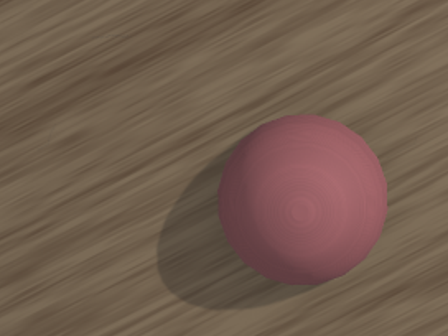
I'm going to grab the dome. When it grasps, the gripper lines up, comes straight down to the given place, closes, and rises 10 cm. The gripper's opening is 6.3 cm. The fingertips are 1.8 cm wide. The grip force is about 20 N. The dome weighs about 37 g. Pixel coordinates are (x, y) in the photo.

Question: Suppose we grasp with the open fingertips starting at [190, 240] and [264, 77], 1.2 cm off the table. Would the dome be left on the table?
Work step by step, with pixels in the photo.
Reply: Way in: clear.
The fingers overlap it by 1.0 cm from their tips.
They meet a corner or a slope.
That's too steep for friction to hold.
Answer: Yes.
